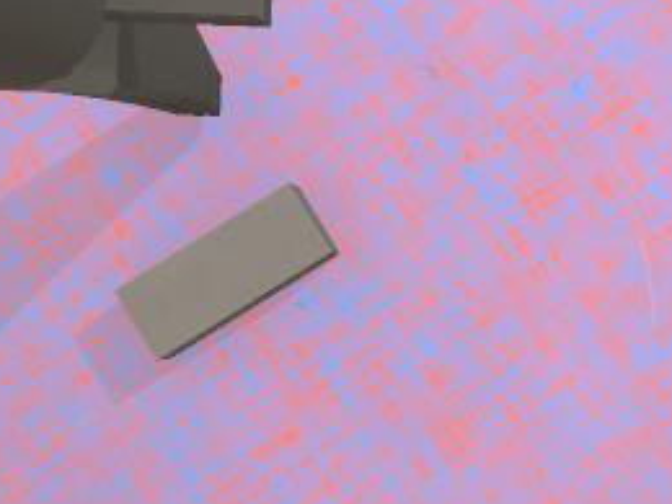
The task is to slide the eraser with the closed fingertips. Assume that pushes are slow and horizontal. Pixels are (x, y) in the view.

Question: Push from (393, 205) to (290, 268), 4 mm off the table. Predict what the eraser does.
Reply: It slides, and turns clockwise by about 15° (seen from above).
